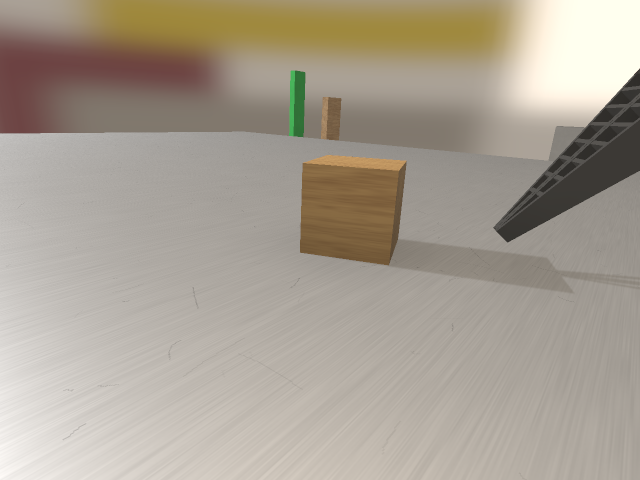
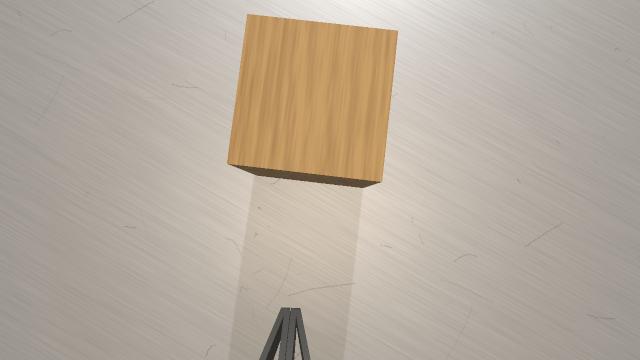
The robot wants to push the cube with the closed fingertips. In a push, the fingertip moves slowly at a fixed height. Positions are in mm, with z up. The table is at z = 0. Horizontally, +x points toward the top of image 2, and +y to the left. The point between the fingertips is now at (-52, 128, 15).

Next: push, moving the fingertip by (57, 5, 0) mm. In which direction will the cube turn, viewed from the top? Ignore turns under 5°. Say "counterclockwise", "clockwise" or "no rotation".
clockwise

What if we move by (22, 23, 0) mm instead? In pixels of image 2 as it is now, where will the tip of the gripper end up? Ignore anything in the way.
(226, 250)

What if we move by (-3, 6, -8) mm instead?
(277, 314)

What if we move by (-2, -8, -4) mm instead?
(313, 315)

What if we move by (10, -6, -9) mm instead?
(308, 279)
